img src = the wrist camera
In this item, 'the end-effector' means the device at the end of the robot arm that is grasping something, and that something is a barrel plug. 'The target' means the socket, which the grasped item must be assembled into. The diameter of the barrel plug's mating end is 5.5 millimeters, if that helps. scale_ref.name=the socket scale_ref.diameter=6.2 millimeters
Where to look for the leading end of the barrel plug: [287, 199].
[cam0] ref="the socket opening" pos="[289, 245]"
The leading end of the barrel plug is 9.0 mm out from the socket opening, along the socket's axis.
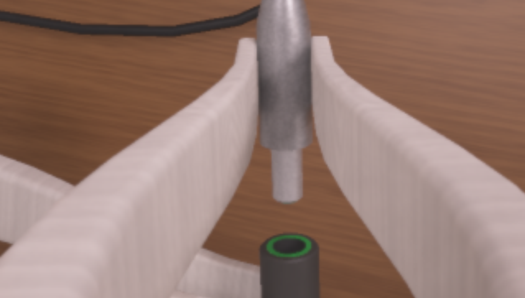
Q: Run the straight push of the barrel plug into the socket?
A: Yes. It's lined up and straight, so slide it straight in.
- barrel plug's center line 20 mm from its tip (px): [285, 91]
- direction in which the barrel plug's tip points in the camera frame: [0.02, 0.99, 0.15]
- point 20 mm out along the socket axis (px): [286, 140]
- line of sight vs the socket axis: 63 degrees
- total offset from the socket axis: 0 mm
